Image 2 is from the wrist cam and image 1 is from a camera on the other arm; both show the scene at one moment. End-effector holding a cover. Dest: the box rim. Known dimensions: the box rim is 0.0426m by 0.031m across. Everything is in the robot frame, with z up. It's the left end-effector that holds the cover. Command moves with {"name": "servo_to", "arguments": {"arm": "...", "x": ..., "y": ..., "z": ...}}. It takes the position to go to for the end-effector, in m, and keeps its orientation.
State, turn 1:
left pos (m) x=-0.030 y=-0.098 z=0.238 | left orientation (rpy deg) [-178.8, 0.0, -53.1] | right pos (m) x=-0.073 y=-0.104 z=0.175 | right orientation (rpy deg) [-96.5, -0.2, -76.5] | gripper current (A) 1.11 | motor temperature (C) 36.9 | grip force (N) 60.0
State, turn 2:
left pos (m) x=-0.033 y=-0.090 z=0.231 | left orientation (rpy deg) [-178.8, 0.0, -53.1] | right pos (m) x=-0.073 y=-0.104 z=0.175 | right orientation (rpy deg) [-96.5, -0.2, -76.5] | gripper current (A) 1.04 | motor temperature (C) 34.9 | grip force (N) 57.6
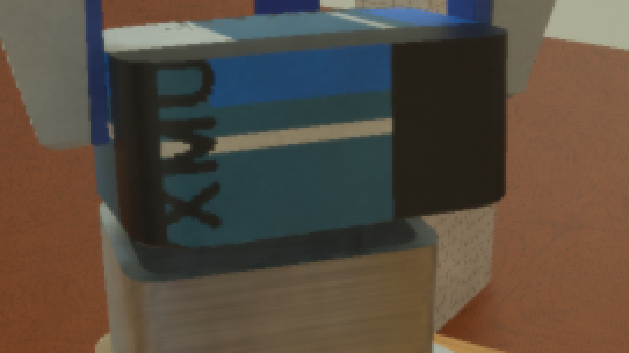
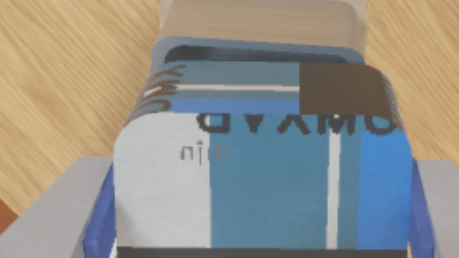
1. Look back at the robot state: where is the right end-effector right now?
x=-0.073 y=-0.104 z=0.175
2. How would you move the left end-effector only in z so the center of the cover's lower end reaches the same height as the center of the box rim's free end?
{"name": "servo_to", "arguments": {"arm": "left", "x": -0.033, "y": -0.090, "z": 0.225}}
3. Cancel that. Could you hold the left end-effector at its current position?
{"name": "servo_to", "arguments": {"arm": "left", "x": -0.033, "y": -0.090, "z": 0.231}}
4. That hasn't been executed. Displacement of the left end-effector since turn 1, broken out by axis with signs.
x=-0.003 y=0.008 z=-0.007
